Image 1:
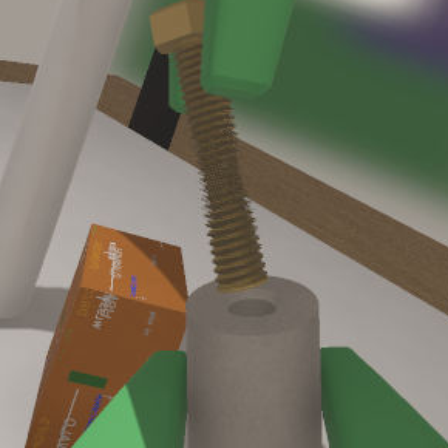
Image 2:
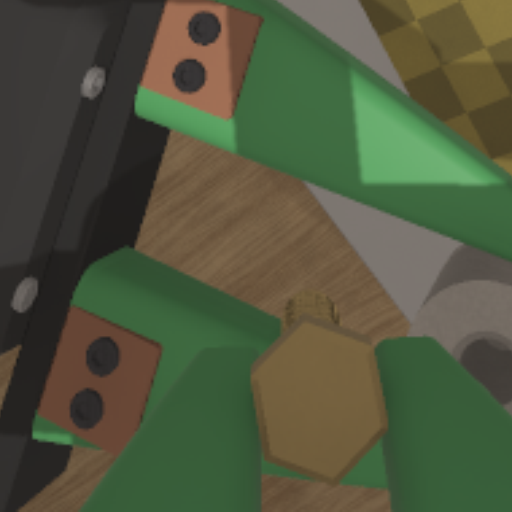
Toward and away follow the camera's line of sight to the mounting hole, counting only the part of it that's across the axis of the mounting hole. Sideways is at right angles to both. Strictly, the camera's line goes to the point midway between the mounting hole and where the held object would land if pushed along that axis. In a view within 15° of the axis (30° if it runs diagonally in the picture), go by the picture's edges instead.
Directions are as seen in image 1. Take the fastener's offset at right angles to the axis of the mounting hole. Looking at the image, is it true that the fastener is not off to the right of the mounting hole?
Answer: Yes

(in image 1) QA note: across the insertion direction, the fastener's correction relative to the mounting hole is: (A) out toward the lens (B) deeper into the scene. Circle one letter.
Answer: B

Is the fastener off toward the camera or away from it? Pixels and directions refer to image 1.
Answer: toward

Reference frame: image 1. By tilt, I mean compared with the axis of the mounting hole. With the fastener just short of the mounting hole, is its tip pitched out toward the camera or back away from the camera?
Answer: Out toward the camera

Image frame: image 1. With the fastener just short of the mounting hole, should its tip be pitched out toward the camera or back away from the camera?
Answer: Back away from the camera

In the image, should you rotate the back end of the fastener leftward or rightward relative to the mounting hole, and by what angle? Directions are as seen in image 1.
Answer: Rightward, 11°
